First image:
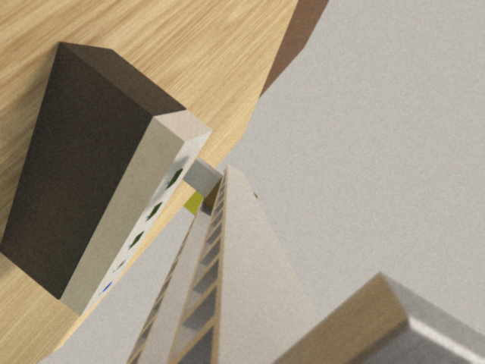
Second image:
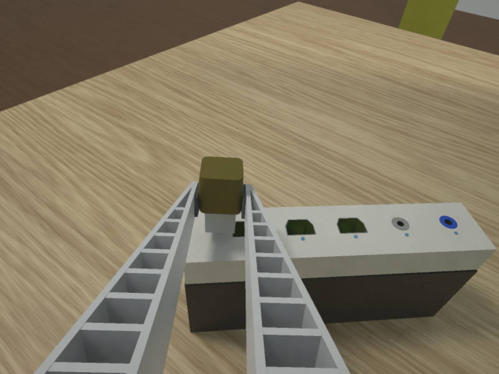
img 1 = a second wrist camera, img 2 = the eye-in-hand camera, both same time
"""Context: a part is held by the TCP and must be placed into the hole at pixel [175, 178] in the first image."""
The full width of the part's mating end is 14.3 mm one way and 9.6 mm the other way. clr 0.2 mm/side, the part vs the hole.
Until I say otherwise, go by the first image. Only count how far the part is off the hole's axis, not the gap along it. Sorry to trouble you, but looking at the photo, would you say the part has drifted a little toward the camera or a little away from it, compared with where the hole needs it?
toward
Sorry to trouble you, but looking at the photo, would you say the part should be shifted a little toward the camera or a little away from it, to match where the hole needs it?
away
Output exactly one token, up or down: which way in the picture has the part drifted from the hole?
up
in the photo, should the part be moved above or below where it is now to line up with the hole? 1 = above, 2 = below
2
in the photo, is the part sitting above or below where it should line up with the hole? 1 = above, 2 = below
1
